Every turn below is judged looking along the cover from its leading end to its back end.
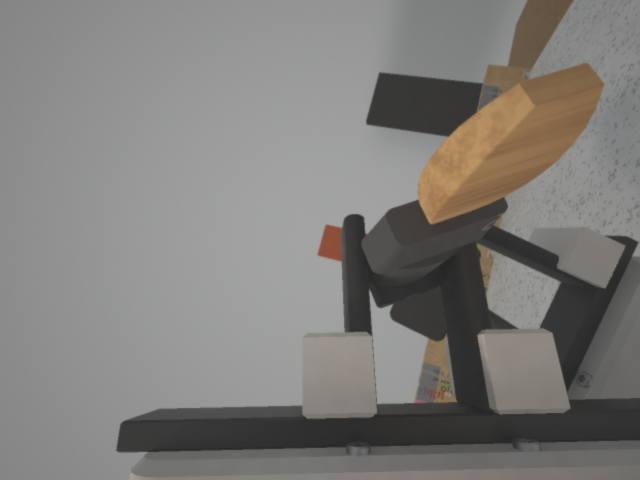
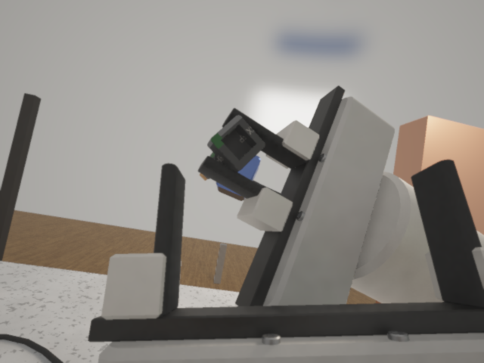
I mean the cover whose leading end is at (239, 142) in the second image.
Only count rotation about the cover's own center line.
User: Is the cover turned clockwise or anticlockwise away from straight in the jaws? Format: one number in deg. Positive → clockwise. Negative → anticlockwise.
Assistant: +18
